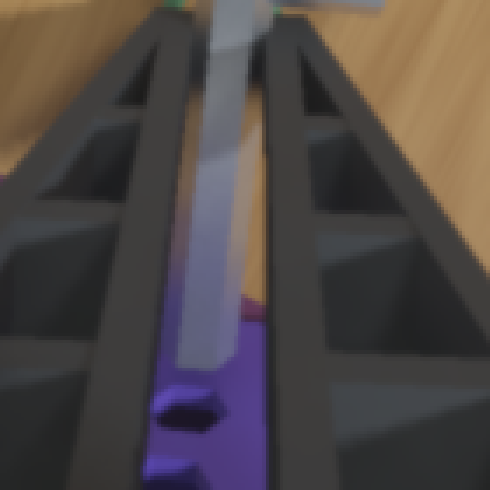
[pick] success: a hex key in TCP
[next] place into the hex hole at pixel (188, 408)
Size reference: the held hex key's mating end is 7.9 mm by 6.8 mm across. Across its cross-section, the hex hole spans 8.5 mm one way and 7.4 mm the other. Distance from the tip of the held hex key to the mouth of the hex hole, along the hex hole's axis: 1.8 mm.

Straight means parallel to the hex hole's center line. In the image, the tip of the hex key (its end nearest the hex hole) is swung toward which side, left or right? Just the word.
left
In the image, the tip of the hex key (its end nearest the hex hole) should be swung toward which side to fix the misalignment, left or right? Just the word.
right
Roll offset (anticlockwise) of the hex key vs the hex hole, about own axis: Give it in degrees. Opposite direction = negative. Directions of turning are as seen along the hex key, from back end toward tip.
+7
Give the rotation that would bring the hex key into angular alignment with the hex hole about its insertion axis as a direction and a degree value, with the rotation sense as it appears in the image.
clockwise 7 deg
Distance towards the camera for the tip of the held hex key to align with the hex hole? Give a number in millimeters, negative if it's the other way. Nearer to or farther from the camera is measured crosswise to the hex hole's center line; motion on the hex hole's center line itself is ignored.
+6.6
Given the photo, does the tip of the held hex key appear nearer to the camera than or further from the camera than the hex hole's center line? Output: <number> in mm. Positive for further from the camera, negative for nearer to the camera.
+6.6
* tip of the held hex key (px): (197, 354)
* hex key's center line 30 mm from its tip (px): (226, 78)
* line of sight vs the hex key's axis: 60 deg
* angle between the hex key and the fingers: 93 deg
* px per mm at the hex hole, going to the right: 10.0
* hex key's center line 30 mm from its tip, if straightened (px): (211, 81)
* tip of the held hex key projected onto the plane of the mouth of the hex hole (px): (196, 370)
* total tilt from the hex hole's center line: 4 deg
